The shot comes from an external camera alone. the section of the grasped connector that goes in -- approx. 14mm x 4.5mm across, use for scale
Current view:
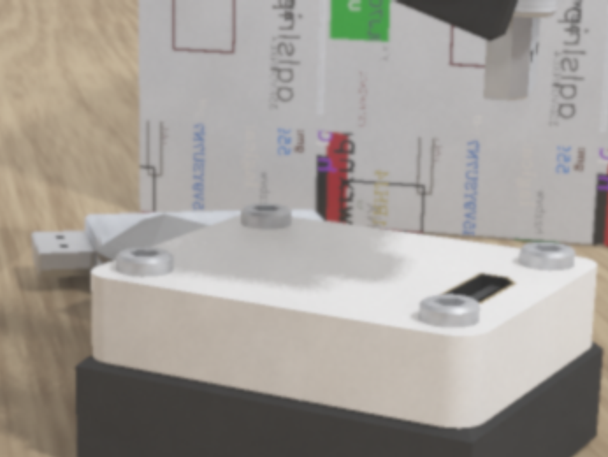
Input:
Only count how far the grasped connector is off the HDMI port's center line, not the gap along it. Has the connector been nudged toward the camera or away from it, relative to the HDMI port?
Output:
Toward it

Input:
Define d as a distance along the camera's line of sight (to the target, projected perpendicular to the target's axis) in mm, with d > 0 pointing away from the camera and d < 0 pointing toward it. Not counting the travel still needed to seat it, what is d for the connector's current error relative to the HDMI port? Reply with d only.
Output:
-3.4

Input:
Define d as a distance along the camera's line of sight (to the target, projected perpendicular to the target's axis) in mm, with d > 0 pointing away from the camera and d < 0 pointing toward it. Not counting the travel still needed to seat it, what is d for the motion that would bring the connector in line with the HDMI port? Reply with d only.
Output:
3.4

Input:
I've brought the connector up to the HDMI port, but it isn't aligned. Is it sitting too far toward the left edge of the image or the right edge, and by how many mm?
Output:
The right edge, 2.6 mm

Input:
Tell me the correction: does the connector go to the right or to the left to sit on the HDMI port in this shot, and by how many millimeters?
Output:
To the left, 2.6 millimeters
